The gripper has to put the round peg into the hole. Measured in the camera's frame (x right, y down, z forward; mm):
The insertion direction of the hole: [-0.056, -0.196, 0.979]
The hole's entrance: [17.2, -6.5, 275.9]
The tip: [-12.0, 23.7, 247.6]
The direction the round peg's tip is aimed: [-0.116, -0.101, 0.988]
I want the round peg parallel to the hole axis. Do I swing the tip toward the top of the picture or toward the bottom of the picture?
up

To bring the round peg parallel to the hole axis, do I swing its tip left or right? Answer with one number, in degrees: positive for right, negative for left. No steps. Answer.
3

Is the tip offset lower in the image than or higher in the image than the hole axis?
lower

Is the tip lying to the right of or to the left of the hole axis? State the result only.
left
